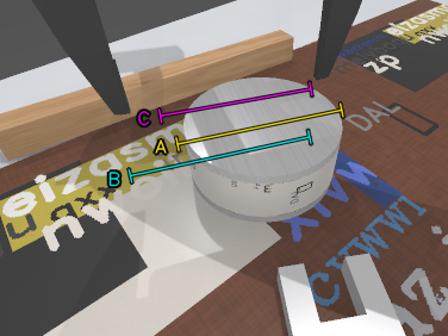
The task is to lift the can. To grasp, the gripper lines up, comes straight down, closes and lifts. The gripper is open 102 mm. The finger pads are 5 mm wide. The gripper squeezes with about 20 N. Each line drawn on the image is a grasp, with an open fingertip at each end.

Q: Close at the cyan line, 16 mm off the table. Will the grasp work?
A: No
